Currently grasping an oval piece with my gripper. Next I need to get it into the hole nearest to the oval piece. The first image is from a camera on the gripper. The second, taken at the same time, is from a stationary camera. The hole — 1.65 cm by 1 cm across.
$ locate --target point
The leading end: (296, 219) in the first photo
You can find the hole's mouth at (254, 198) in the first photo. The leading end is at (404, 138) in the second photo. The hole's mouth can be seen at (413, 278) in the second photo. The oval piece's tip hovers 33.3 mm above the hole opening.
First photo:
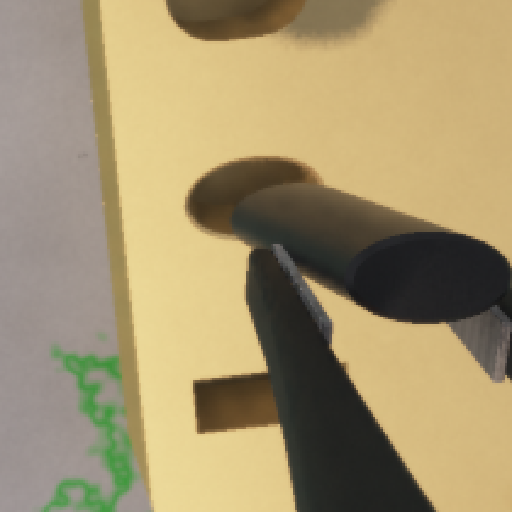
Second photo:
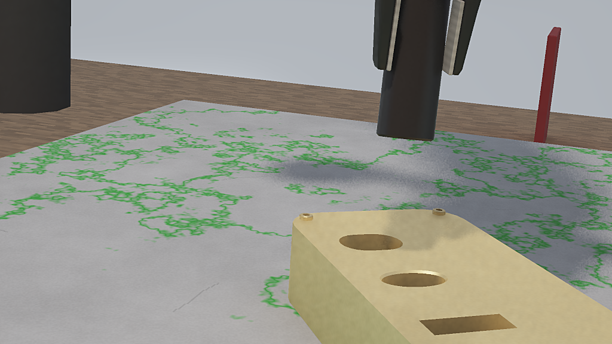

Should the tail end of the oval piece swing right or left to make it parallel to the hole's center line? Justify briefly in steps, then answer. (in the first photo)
Leading end at (296, 219)
30 mm back along its center line: (407, 268)
If it were straight, that would be at (379, 319)
The difference has a component of 25.1 px right
At about 11.58 px/mm, that's 25.1 / 11.58 = 2.2 mm
Its tail end leans asin(2.2 / 30) = 4° that way, so its leading end points left
Final answer: Left
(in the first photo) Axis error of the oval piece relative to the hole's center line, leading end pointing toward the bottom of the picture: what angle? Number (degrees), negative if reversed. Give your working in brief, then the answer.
Leading end at (296, 219)
30 mm back along its center line: (407, 268)
If it were straight, that would be at (379, 319)
The difference has a component of 49.9 px toward the top of the picture
At about 10.9 px/mm, that's 49.9 / 10.9 = 4.6 mm
Its tail end leans asin(4.6 / 30) = 9° that way, so its leading end points toward the bottom of the picture
Final answer: 9
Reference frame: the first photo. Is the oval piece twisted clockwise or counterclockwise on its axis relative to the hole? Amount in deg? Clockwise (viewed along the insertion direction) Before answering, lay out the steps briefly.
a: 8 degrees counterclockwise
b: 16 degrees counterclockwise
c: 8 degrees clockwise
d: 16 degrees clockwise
Across its leading end, its midline runs from (295, 251) to (297, 188)
Matched to the hole, that would run from (300, 251) to (293, 188)
So it's rolled about 8° clockwise
Final answer: c
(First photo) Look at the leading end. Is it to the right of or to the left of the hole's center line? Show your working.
Leading end at (296, 219), hole at (254, 198)
Gap along the axis ≈ 33.3 mm
Pushed straight in, it lands at (232, 142)
Its miss has a component of 26.1 px left
Scale that way ≈ 8.02 px/mm
Offset = 26.1 / 8.02 = 3.3 mm
Final answer: Left
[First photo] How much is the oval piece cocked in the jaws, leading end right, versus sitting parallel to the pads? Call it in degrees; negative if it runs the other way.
-2
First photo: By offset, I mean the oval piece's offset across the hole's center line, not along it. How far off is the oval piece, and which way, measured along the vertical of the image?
7.3 mm toward the top
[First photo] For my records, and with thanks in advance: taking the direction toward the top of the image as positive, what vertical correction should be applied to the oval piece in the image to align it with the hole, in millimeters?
-7.3 mm
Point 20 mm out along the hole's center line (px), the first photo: (292, 247)
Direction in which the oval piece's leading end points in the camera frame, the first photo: [-0.04, -0.10, 0.99]
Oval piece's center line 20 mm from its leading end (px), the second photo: (414, 56)
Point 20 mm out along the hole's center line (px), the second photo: (421, 199)
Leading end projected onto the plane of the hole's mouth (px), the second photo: (392, 267)
